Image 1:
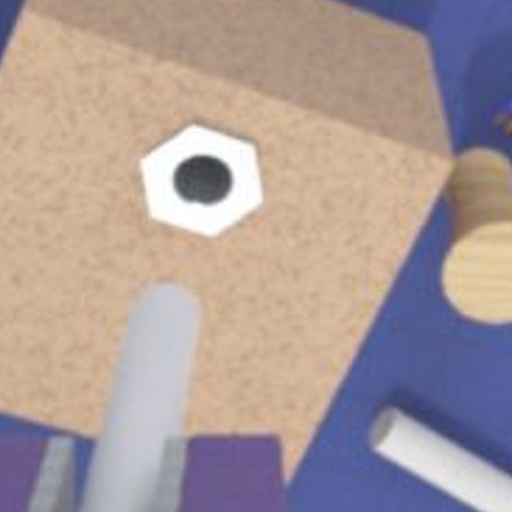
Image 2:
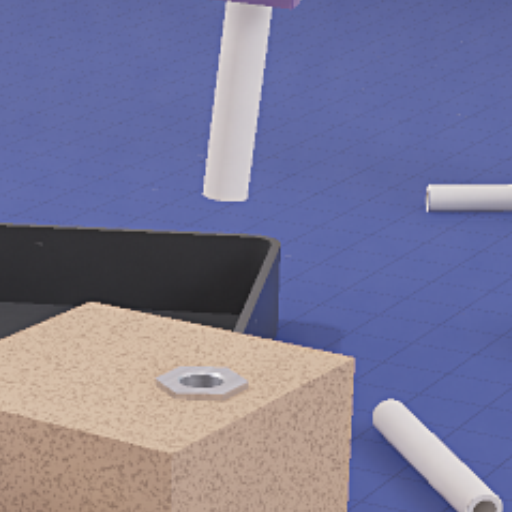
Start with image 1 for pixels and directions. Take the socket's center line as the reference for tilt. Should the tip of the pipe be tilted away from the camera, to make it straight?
No

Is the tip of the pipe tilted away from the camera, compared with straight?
Yes

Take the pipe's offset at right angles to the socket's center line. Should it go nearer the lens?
No

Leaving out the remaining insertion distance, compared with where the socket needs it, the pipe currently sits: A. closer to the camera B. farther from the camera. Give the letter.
A

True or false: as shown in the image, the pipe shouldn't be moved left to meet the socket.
True

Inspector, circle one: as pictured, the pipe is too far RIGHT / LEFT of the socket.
Left

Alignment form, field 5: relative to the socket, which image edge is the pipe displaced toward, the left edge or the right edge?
Left edge

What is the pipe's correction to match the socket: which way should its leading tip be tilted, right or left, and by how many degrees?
Left, 2 degrees

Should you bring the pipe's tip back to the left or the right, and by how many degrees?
The left, 2°

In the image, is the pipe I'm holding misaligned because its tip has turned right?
Yes
